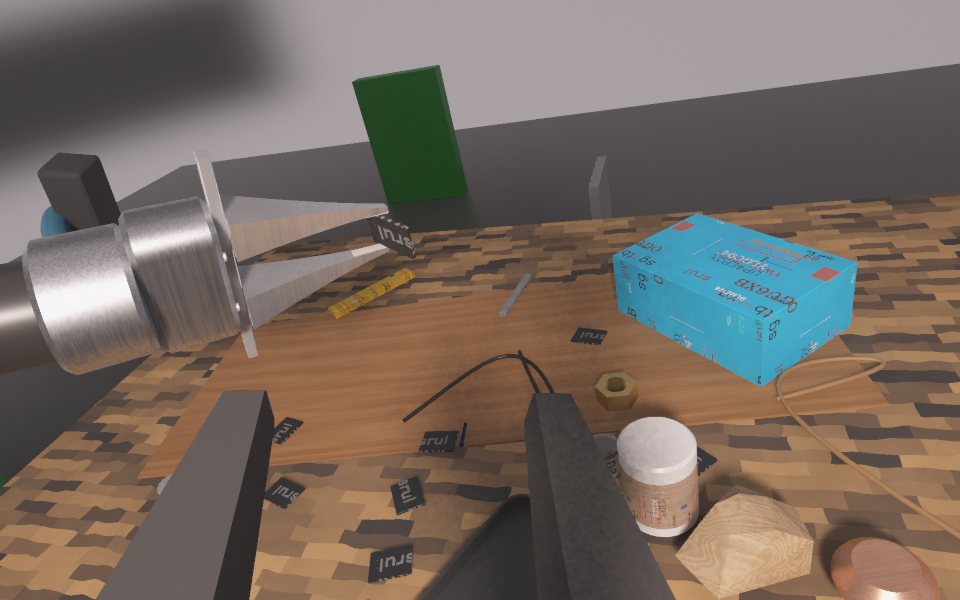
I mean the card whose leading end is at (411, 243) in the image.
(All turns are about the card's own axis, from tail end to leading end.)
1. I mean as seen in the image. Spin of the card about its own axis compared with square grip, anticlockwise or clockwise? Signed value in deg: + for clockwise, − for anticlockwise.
-11.6

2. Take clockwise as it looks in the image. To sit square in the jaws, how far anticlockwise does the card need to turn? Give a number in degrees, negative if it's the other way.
-11.6

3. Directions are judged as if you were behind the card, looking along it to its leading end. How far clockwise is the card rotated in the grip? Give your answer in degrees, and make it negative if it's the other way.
11.6

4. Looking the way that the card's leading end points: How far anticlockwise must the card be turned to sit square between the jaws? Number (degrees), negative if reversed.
11.6
